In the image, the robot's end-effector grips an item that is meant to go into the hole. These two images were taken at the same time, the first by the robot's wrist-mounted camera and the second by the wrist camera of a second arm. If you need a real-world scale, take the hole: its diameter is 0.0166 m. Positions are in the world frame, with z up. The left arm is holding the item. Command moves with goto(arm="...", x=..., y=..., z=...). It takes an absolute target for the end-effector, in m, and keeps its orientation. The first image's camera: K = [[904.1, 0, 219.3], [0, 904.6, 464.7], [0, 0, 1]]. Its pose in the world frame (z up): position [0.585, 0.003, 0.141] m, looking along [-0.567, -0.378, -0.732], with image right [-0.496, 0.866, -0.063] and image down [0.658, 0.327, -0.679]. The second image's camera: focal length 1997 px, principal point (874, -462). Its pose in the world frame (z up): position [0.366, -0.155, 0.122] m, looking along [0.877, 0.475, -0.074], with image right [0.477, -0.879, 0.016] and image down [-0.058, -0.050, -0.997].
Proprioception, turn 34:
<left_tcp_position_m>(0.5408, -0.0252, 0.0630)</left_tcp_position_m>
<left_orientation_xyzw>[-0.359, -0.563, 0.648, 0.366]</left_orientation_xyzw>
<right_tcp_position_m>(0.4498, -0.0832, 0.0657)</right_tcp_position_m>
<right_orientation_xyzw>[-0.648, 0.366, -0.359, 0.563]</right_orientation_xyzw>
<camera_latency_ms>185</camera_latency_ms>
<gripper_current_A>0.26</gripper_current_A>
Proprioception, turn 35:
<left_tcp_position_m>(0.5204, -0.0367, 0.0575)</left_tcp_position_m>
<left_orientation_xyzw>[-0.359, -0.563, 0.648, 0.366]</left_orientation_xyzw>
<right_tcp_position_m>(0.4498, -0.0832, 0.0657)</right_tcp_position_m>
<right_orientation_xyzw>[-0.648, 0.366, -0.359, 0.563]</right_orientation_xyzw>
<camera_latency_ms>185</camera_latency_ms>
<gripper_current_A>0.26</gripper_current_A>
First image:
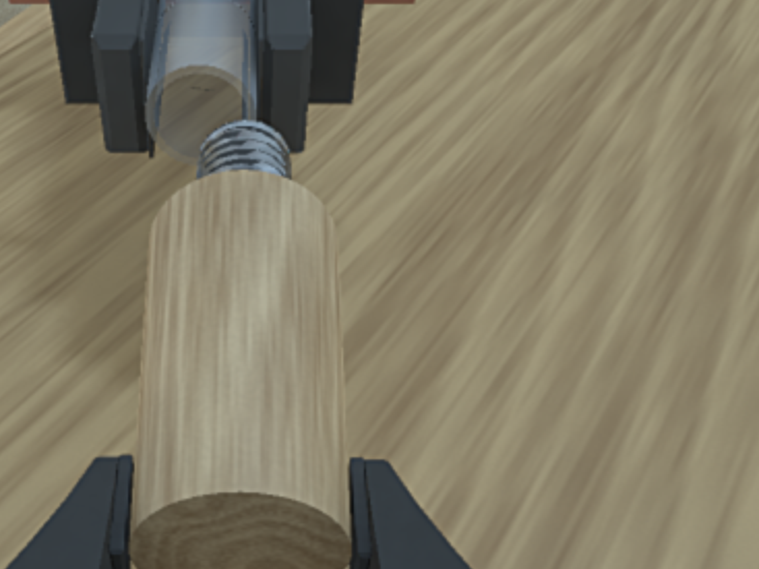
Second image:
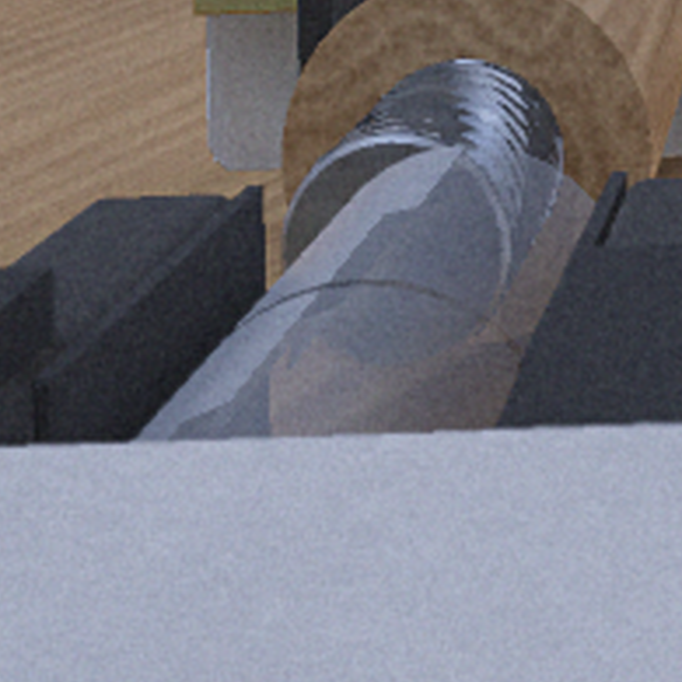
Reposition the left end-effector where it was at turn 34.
goto(arm="left", x=0.5408, y=-0.0252, z=0.0630)
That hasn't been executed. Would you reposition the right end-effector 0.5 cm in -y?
goto(arm="right", x=0.4498, y=-0.0882, z=0.0657)
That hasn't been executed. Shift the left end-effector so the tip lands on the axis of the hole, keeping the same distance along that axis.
goto(arm="left", x=0.5241, y=-0.0434, z=0.0581)
